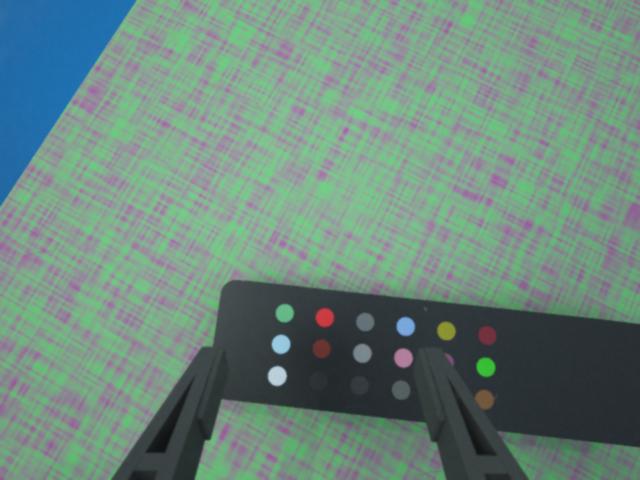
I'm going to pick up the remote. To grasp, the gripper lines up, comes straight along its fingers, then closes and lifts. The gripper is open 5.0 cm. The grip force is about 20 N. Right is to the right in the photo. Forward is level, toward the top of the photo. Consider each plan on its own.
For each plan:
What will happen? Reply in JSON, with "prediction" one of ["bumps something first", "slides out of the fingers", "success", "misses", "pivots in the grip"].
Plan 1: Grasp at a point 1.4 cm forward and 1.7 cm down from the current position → {"prediction": "misses"}
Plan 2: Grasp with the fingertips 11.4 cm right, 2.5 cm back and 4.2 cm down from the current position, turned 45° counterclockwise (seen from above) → {"prediction": "slides out of the fingers"}
